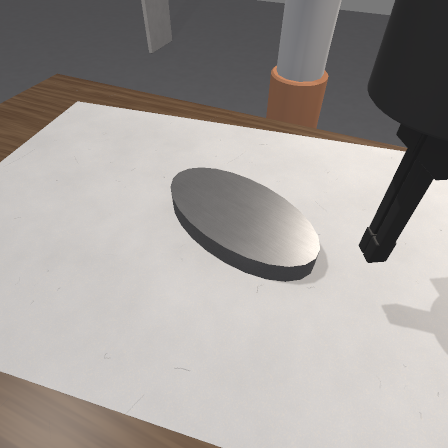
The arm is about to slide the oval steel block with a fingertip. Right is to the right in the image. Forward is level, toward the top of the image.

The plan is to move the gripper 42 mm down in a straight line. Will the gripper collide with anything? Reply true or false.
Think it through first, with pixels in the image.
Path of the gripper's tip: [371, 253] to [353, 287]
Height above the table: 63 mm to 21 mm
Nothing is in the way.
Answer: false
